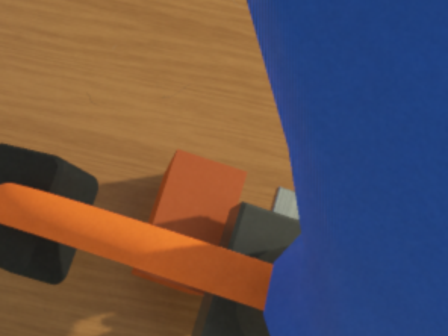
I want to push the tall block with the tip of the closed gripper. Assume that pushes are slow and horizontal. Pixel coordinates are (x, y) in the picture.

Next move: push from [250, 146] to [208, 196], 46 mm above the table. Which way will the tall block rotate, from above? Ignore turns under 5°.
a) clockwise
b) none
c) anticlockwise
b
